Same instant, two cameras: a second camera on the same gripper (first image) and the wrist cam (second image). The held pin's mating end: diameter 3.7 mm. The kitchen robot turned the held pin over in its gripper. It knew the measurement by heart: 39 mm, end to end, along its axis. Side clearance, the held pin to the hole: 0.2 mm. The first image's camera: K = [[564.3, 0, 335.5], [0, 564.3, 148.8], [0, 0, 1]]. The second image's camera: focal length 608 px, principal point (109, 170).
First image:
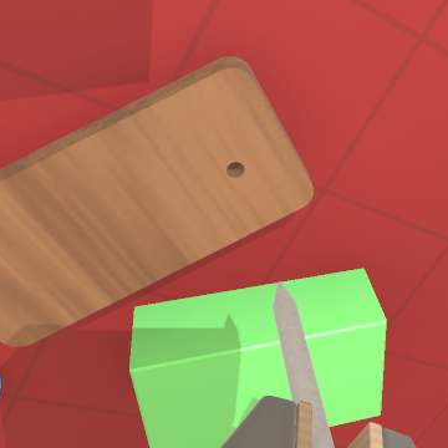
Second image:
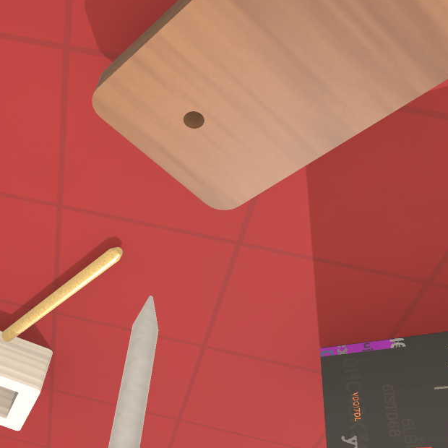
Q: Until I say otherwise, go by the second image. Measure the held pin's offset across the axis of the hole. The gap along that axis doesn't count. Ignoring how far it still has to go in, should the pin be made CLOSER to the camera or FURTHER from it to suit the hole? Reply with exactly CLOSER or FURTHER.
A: CLOSER
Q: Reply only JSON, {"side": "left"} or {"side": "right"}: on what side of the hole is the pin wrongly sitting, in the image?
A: {"side": "left"}
